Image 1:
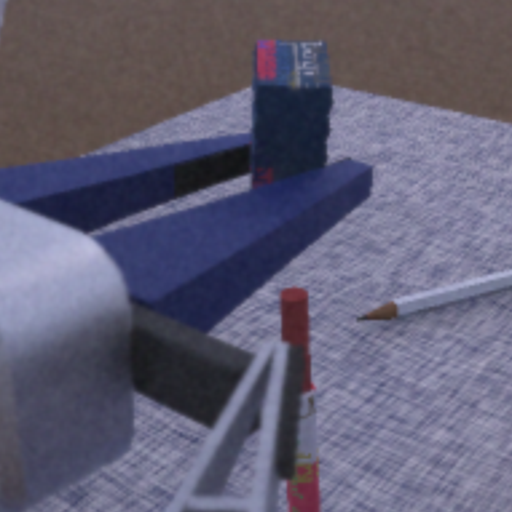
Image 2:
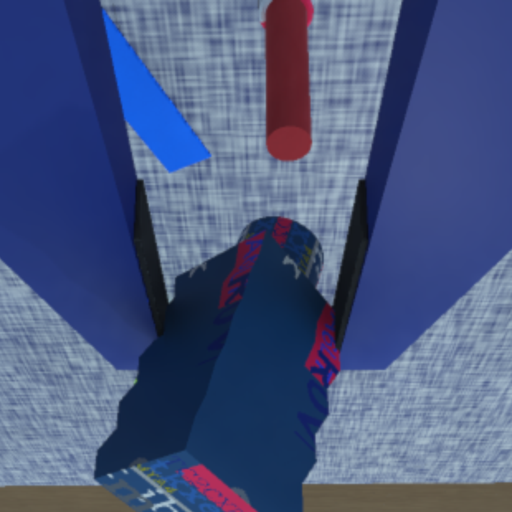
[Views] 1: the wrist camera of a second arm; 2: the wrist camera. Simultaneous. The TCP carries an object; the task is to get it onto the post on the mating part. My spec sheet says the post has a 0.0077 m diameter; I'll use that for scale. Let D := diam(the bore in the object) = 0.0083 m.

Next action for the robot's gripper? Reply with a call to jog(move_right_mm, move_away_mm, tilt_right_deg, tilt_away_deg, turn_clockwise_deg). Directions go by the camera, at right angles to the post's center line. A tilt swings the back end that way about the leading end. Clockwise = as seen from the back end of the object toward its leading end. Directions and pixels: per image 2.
jog(1.6, 5.5, 14, 12, 0)
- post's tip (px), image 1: (294,294)
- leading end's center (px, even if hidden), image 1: (283,214)
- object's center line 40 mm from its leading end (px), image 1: (291,84)
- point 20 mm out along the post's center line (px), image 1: (291,227)
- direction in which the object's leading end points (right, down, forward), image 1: [-0.13, 0.71, 0.69]
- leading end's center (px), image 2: (281,252)
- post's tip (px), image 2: (289,144)
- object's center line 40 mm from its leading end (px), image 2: (205,467)
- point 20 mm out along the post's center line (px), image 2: (291,241)
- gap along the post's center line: 26.4 mm
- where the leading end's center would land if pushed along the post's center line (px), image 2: (278,118)
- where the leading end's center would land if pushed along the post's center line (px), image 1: (286,304)
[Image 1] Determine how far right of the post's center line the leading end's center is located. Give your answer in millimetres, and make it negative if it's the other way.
-2.0
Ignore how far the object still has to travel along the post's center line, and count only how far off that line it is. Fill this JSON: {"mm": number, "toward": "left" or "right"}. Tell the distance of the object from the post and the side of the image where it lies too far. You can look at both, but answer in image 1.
{"mm": 2.0, "toward": "left"}
